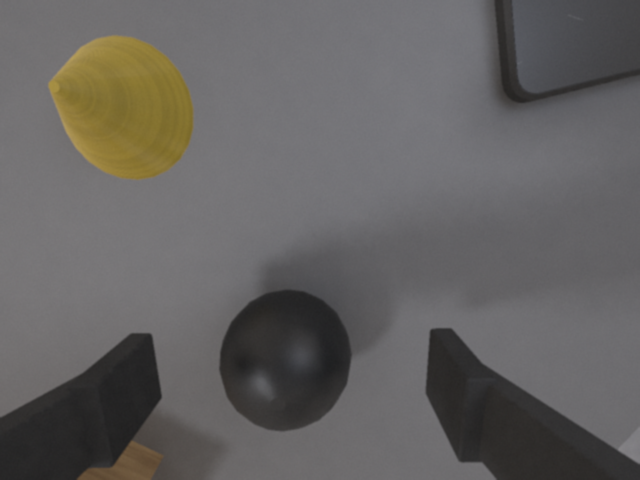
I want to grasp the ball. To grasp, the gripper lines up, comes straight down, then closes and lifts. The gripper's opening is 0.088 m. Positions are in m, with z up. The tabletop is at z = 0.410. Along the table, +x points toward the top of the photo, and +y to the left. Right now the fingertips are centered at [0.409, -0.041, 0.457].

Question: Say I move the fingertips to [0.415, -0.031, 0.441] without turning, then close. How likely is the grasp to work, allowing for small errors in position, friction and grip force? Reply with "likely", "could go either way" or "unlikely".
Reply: likely

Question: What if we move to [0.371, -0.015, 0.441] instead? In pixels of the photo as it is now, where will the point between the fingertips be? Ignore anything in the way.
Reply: [234, 420]

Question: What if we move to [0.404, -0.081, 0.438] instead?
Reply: [397, 344]
